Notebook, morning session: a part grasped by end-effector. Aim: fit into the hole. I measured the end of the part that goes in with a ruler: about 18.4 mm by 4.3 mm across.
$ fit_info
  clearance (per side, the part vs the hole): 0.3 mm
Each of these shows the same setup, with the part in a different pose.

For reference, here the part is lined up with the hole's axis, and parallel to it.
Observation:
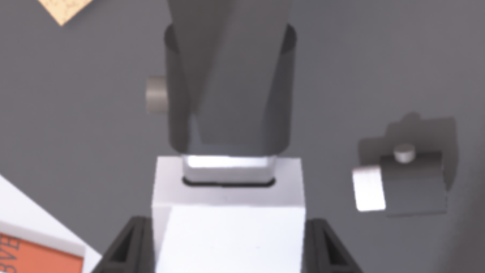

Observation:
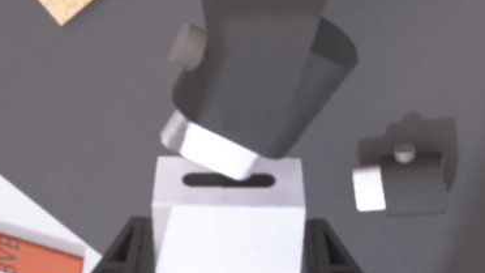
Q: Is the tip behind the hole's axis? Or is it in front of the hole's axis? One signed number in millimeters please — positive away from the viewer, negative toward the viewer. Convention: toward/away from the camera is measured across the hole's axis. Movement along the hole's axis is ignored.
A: -9.3

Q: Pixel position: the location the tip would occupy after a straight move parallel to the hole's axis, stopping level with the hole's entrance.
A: (204, 211)

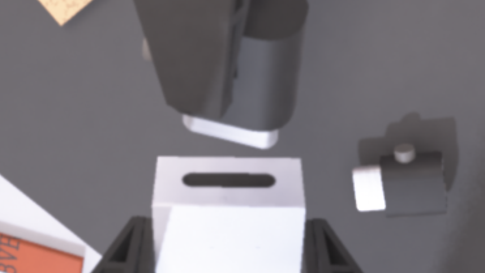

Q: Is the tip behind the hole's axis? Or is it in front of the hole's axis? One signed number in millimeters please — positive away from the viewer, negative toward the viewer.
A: -1.8

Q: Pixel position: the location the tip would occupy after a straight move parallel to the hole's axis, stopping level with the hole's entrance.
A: (229, 185)

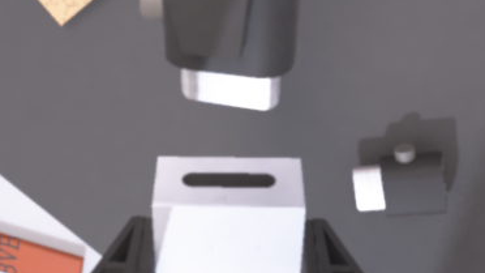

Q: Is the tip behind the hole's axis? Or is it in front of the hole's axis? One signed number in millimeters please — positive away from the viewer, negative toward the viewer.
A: 0.0

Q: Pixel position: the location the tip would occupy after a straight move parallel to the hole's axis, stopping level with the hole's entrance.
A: (229, 180)

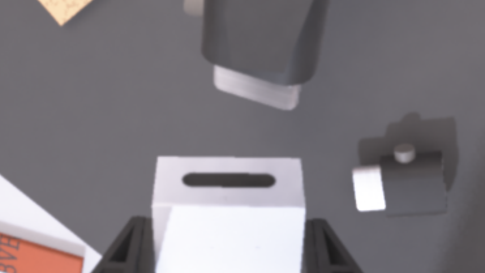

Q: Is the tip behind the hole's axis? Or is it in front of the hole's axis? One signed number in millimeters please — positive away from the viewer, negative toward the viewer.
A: 14.4

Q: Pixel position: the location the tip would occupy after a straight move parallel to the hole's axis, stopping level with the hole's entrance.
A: (253, 137)

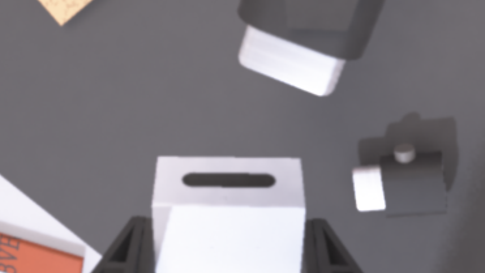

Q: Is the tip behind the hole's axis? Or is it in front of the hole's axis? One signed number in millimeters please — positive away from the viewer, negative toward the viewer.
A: -0.1

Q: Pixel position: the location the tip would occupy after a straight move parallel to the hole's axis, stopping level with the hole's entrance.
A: (278, 182)

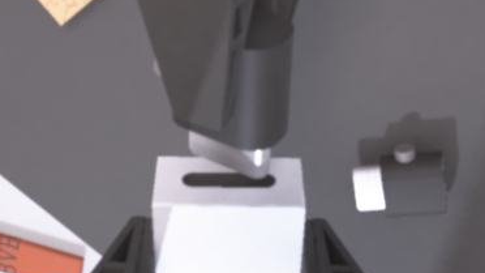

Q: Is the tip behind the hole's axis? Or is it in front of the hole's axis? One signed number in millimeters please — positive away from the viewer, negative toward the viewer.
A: 4.0

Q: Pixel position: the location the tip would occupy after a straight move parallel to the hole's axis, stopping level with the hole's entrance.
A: (228, 167)

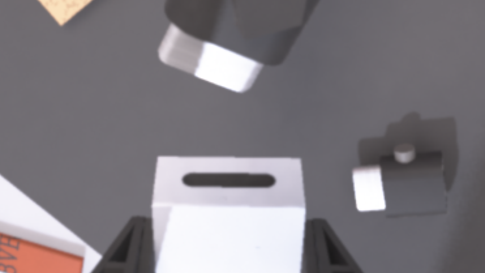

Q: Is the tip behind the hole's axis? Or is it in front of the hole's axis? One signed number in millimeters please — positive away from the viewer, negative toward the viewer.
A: 0.4

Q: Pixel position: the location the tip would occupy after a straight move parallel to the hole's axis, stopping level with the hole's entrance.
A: (204, 178)
